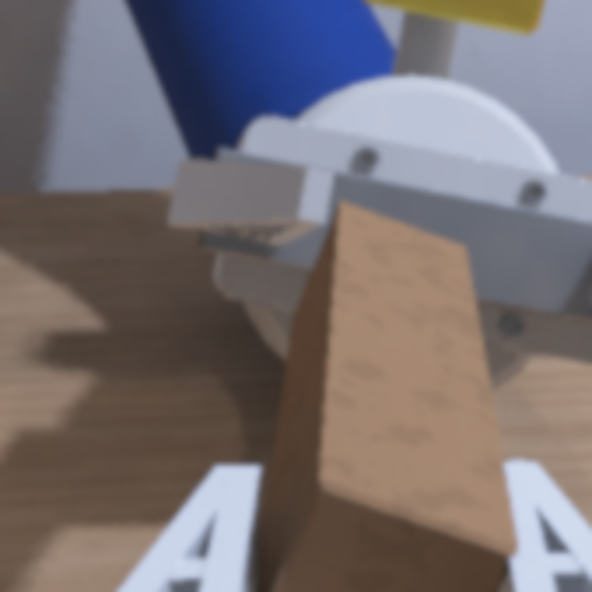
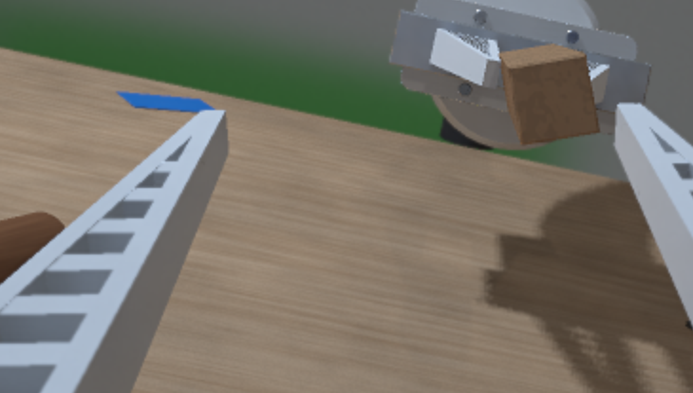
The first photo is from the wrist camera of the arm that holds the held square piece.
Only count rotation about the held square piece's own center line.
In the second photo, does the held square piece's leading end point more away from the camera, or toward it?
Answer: Toward
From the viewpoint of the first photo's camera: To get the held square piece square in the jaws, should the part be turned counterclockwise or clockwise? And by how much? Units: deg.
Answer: Counterclockwise, 22°
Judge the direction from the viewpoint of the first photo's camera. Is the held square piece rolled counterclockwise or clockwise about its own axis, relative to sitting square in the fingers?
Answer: Clockwise
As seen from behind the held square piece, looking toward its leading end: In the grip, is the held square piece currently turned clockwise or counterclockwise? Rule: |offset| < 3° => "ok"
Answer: Clockwise
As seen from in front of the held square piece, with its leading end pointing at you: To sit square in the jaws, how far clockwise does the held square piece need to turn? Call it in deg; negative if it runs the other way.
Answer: 22
